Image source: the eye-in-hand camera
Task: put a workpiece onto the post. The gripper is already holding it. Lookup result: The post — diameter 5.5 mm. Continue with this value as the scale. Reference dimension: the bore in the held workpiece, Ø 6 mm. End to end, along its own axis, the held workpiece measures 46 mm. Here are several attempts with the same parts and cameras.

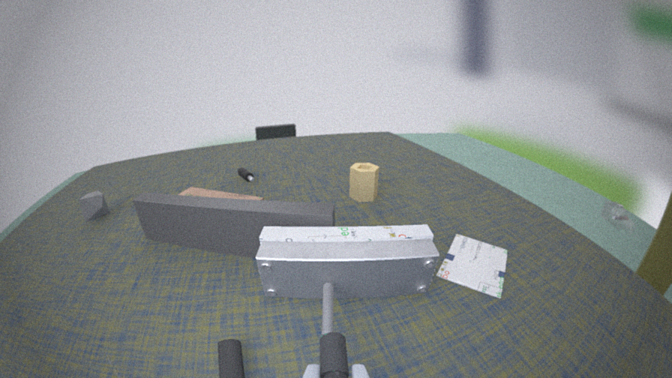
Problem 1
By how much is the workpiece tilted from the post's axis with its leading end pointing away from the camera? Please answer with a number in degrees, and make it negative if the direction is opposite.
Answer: +2.9

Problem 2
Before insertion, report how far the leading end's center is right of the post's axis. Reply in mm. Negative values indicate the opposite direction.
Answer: +2.3

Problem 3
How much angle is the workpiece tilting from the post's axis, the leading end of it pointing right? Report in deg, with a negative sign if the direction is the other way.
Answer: -2.1
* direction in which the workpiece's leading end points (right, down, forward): [-0.05, -0.36, 0.93]

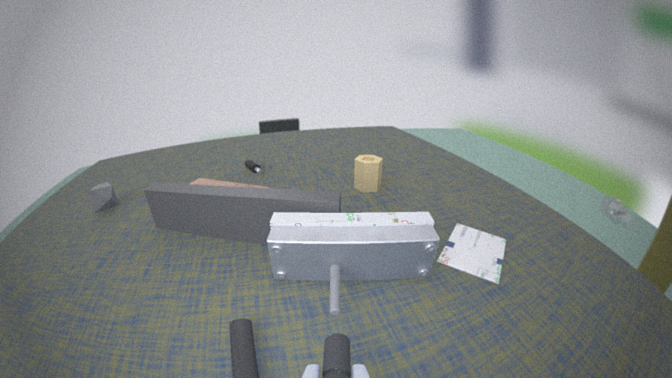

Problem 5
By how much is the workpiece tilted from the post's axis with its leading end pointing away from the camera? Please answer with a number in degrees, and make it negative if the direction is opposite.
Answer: +10.3

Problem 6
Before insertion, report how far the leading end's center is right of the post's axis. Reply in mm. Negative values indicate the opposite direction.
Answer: +1.2

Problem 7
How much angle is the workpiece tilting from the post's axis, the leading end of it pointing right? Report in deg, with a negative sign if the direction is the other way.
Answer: +1.1
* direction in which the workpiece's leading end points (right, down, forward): [0.02, -0.26, 0.96]

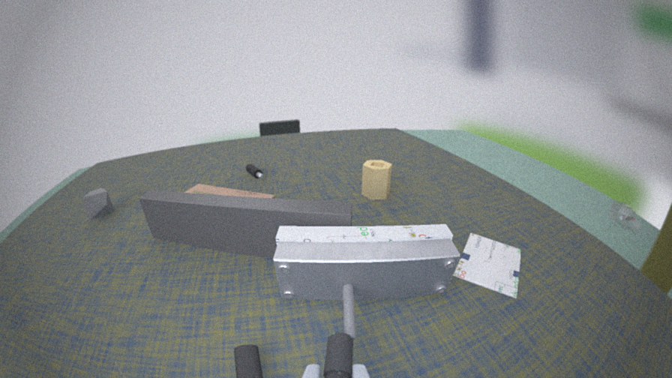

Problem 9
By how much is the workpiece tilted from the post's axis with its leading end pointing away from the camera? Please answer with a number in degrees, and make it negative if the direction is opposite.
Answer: +5.7

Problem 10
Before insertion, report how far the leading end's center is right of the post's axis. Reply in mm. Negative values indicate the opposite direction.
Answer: -4.5

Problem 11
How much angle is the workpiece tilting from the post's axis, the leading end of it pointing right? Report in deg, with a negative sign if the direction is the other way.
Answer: +3.6
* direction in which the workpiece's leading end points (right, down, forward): [0.07, -0.34, 0.94]

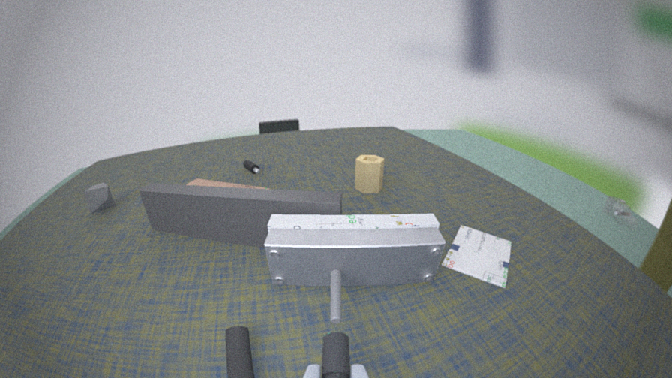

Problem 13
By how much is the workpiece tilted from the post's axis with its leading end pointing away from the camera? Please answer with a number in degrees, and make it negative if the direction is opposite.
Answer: 0.0

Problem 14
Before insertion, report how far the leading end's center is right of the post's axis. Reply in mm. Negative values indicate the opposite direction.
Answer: 0.0

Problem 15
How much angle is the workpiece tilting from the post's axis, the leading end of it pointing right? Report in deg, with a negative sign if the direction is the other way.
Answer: 0.0
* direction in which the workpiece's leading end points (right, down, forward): [0.00, -0.43, 0.90]

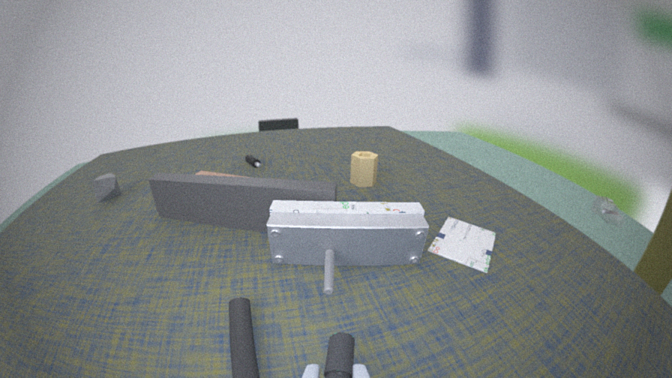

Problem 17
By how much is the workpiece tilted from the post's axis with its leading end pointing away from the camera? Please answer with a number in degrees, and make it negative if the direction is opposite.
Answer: +4.2

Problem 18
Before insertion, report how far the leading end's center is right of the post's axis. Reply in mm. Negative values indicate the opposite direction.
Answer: +6.6

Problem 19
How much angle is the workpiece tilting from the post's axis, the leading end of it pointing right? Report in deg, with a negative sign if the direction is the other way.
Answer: +5.5
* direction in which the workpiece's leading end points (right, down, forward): [0.10, -0.36, 0.93]

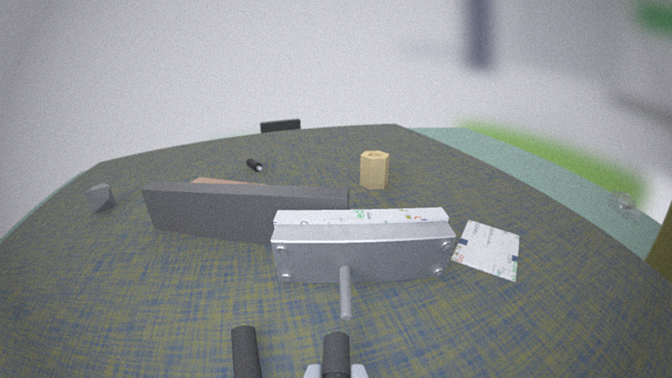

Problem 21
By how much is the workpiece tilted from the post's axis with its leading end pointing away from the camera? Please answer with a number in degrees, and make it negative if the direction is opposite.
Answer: -0.5

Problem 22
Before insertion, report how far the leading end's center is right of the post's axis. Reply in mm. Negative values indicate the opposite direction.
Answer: -4.7

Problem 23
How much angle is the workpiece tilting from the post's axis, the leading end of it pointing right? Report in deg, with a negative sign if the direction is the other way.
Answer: +0.4
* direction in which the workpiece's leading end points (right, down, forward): [0.01, -0.43, 0.90]

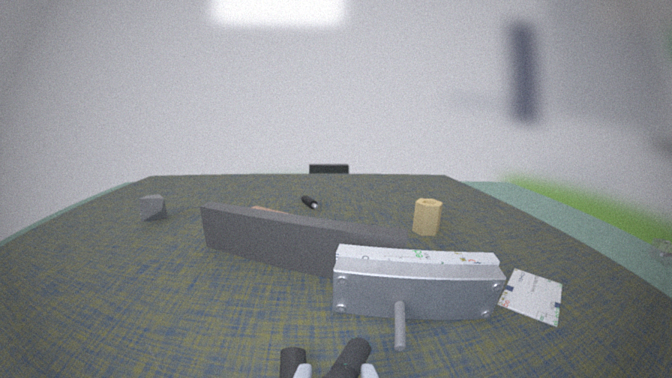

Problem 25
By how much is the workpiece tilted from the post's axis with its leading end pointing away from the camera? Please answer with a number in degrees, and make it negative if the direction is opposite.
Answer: +12.0

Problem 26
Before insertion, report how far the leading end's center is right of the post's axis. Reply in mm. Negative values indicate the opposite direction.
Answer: -18.9

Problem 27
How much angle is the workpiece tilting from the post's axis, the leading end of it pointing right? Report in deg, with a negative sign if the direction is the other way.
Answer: +10.7
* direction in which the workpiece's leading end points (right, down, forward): [0.38, -0.03, 0.92]

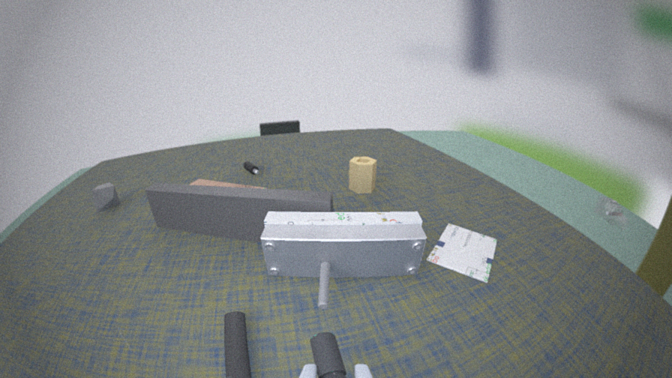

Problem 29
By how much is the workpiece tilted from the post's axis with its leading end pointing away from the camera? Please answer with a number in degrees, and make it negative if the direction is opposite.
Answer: +1.3

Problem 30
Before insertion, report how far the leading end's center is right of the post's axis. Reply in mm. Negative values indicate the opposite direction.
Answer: +0.5

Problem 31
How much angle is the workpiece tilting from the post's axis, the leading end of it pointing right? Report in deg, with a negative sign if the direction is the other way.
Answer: -13.9
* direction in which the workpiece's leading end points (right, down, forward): [-0.24, -0.40, 0.88]
